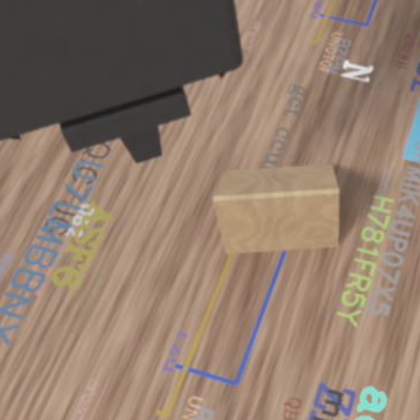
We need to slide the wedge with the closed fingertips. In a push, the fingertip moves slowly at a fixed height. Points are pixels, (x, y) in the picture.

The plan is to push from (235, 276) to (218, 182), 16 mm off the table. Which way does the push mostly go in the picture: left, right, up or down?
up

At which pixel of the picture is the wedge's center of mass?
(279, 203)

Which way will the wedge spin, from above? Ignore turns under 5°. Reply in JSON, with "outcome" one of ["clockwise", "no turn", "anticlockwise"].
{"outcome": "clockwise"}
